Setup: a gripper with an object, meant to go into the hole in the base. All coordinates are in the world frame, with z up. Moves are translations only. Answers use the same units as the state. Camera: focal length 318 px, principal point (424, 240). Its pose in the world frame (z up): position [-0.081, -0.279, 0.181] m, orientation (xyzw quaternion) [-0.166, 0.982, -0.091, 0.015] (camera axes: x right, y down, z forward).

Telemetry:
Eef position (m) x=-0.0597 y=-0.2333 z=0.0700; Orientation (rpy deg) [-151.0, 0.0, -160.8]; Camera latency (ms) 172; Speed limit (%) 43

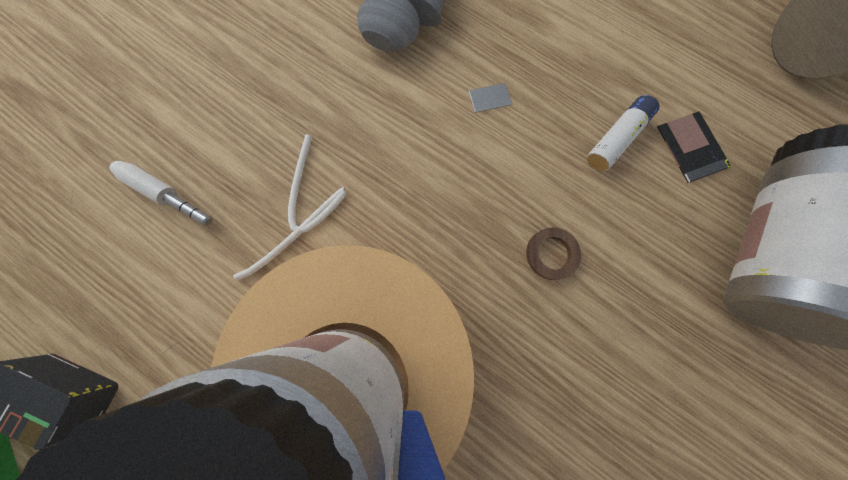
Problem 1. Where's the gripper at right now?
x=-0.0597 y=-0.2333 z=0.0700
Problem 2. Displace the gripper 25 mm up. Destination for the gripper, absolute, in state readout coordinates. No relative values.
x=-0.0597 y=-0.2333 z=0.0950
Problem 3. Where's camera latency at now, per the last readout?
172 ms
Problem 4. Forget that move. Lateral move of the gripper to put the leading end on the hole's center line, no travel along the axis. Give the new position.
x=-0.0594 y=-0.2340 z=0.0700
